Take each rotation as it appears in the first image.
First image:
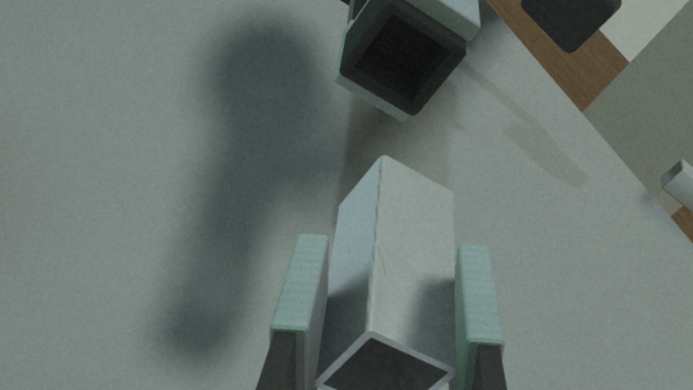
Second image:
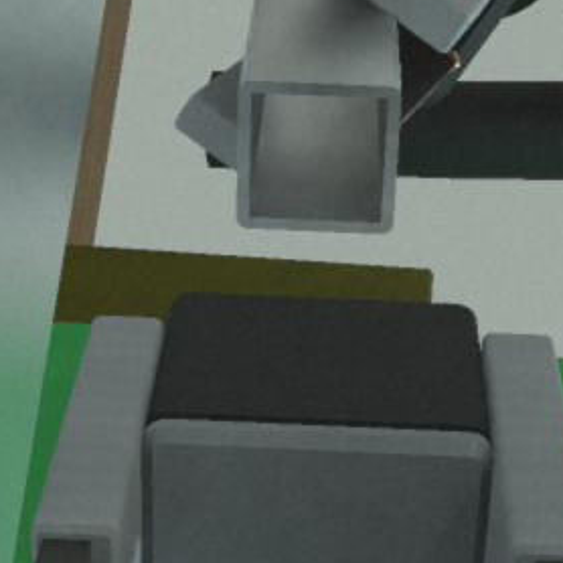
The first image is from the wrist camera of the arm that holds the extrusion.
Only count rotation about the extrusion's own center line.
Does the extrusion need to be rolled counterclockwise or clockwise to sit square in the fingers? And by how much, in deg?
31° counterclockwise
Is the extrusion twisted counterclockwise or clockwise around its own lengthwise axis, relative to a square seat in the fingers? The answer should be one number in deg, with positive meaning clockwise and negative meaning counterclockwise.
31
